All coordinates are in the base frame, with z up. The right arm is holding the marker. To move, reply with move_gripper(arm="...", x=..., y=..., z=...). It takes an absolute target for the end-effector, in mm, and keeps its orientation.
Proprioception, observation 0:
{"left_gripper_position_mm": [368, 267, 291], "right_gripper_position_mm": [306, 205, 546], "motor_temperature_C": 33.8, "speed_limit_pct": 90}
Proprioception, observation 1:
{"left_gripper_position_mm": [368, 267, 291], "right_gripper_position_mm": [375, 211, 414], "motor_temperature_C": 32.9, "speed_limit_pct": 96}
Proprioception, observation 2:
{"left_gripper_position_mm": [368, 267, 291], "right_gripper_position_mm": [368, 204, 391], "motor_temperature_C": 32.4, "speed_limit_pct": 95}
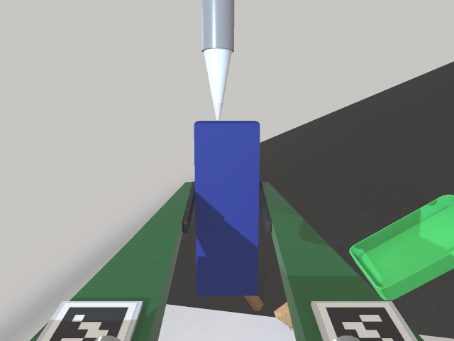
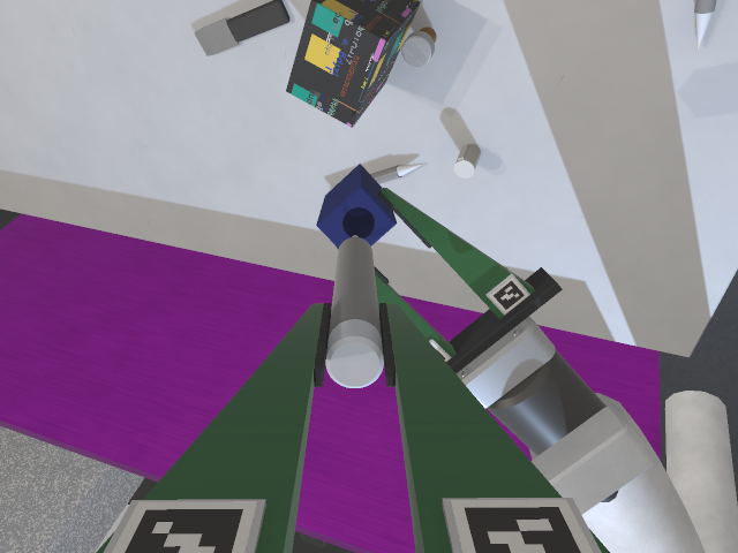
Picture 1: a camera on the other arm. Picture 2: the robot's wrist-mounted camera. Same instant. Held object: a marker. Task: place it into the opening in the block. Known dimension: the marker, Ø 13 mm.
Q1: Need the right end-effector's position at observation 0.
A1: [306, 205, 546]
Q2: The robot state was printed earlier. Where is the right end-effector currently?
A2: [368, 204, 391]
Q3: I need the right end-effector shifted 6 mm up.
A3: move_gripper(arm="right", x=368, y=204, z=397)
